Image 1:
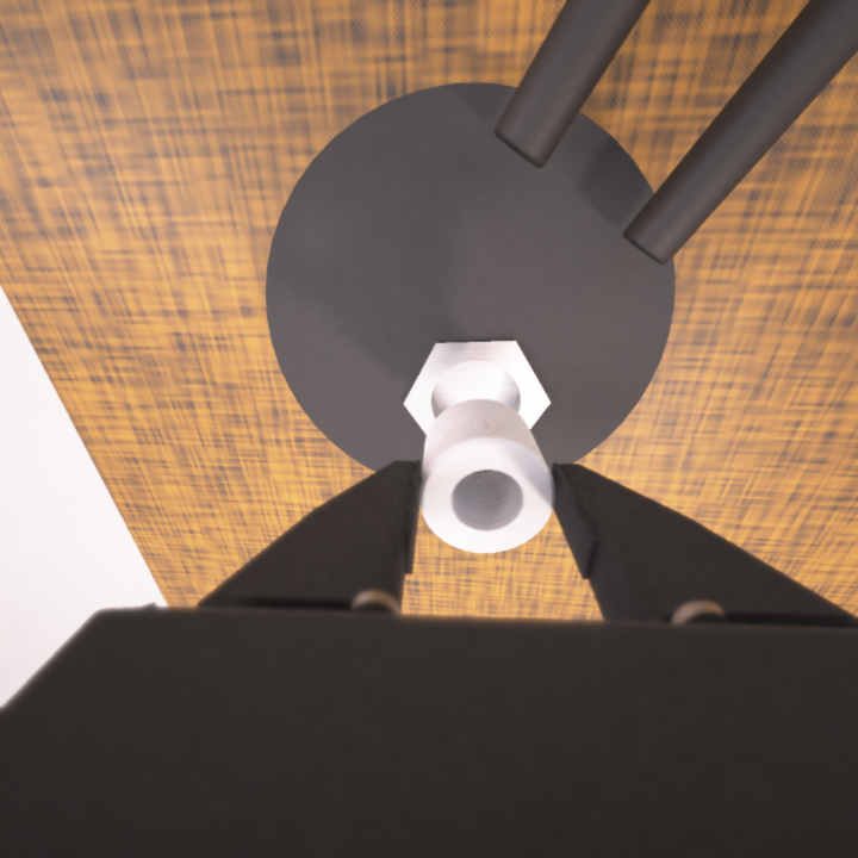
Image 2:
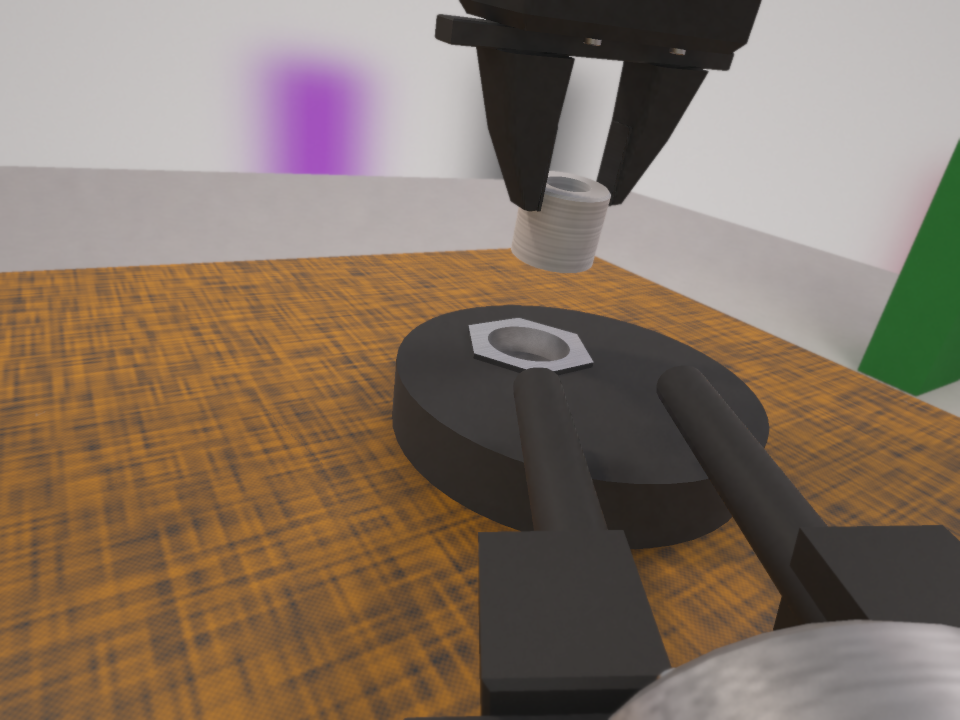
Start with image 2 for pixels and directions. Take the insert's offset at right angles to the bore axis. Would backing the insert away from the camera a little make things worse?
No
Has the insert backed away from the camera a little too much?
No
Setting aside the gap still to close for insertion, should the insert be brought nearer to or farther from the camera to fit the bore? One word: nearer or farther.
farther
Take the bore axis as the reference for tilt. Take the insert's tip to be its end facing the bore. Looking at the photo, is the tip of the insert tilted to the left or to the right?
To the left.
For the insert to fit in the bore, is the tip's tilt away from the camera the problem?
Yes
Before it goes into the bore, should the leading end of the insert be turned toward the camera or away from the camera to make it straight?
toward
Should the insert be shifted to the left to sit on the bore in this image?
Yes
